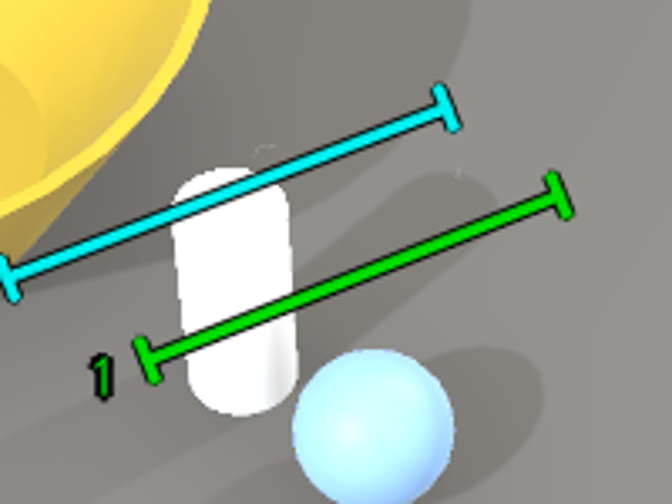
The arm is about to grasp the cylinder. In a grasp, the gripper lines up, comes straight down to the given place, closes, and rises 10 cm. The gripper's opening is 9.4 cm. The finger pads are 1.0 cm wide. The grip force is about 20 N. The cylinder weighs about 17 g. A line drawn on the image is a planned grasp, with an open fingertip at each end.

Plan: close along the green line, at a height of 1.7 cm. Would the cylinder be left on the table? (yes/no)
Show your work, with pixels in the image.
Open fingertips: (147, 360) and (559, 195)
Way in: clear.
The fingers overlap it by 3.3 cm from their tips.
Width at the pads: 2.1 cm
Once gripped, the pads press on it head-on.
Weight: about 17 g
Center of mass: (236, 294), 0.1 cm horizontally from the middle of where it's gripped
The pads can hold that.
Answer: no
